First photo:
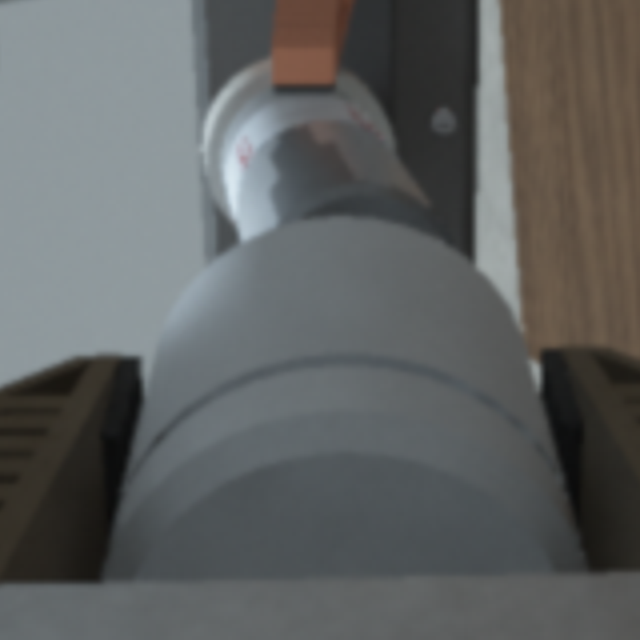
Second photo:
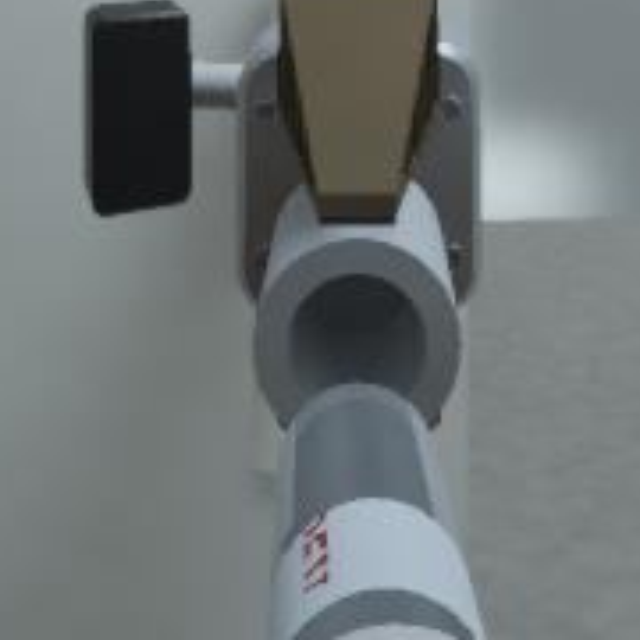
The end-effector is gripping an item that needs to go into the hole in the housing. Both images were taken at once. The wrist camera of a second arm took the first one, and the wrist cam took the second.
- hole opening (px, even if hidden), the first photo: x=342, y=395
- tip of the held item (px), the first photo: x=360, y=283
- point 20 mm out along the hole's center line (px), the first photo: x=340, y=307
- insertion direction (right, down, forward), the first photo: [0.02, 0.38, -0.93]
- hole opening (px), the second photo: x=357, y=345
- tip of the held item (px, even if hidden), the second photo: x=356, y=467
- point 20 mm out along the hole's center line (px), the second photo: x=356, y=422
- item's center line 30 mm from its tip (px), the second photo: x=371, y=617
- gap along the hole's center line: 0.0263 m
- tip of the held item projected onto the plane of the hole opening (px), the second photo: x=357, y=359
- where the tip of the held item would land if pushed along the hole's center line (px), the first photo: x=366, y=396
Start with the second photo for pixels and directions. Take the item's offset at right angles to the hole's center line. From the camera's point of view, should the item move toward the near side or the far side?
Toward the near side.
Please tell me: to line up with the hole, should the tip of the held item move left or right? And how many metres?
left, 0.0001 m
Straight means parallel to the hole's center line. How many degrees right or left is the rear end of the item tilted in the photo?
3° right.
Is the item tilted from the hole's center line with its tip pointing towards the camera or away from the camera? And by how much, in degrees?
away, 8°
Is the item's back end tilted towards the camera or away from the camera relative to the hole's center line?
towards
